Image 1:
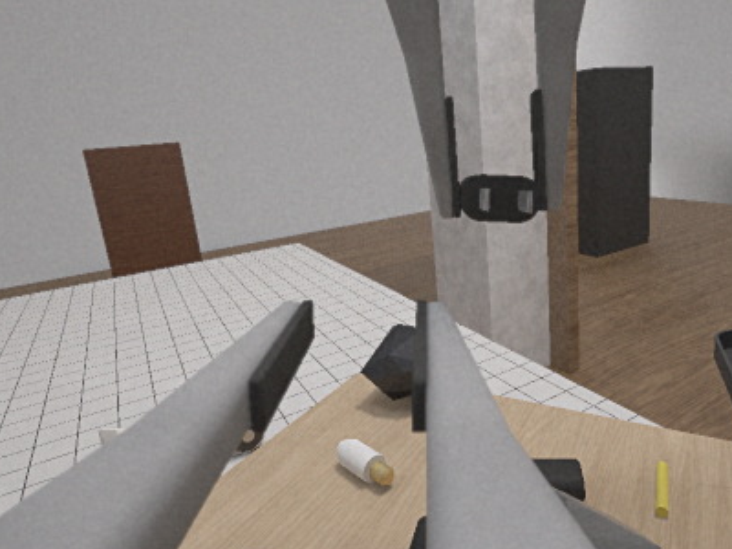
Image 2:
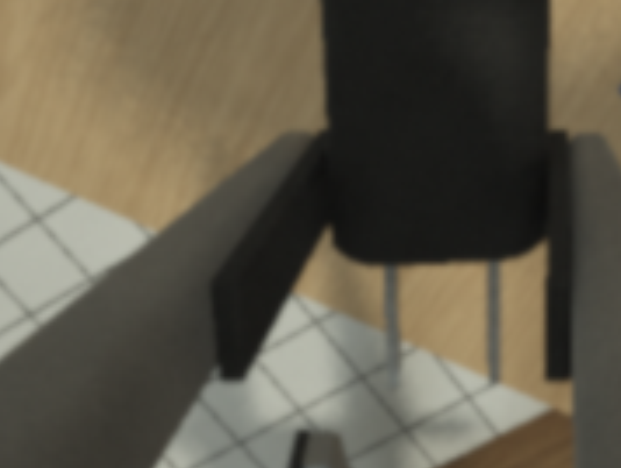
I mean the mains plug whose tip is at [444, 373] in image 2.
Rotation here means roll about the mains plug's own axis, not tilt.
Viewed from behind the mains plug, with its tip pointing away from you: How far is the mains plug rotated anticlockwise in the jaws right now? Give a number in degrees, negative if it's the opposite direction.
7
